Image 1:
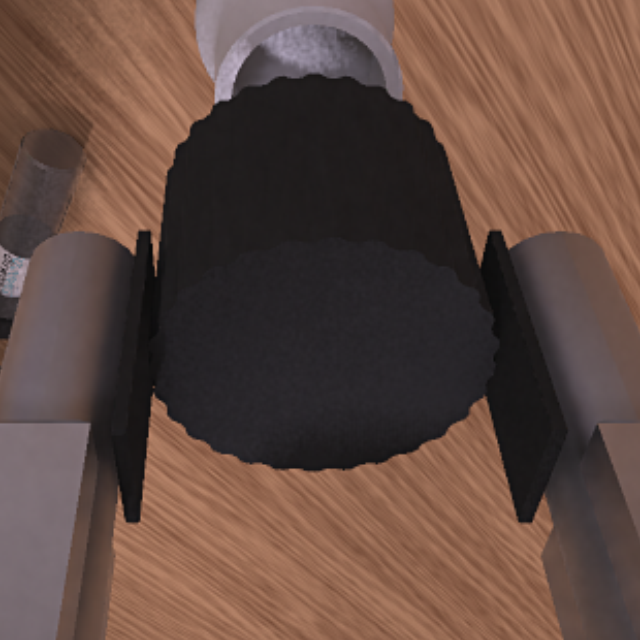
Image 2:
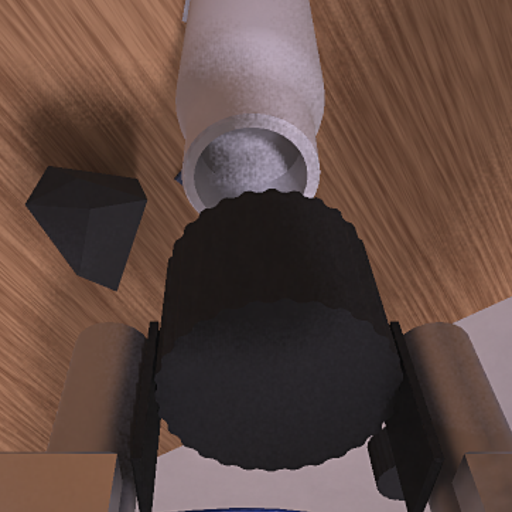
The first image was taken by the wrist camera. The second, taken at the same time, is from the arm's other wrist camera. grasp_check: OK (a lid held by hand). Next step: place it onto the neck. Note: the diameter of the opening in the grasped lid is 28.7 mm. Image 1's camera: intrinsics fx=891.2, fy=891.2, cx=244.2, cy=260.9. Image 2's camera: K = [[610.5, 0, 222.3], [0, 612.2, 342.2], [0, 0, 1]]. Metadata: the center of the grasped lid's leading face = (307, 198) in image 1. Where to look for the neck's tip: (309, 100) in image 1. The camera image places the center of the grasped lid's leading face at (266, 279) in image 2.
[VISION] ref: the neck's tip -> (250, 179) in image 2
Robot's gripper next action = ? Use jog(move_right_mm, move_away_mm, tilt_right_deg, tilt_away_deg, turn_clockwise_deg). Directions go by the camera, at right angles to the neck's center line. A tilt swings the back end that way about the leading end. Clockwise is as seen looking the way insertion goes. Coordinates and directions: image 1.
jog(2.5, 1.0, 3, -6, 0)
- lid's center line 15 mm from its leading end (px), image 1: (314, 284)
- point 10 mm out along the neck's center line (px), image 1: (315, 131)
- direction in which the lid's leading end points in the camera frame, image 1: [0.00, -0.67, 0.74]
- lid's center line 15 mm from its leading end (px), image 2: (272, 338)
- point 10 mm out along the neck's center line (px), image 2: (250, 210)
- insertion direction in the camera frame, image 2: [0.02, -0.75, 0.66]
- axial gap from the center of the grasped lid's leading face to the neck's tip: 28.5 mm
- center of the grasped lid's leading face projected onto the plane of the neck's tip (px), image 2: (263, 182)
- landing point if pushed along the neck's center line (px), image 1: (291, 97)
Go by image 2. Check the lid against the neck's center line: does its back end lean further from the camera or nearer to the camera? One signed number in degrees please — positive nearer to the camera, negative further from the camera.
7
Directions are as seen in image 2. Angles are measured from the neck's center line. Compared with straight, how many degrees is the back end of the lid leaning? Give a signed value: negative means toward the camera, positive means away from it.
-7°
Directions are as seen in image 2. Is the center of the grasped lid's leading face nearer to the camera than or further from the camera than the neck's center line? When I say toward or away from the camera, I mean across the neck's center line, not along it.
further
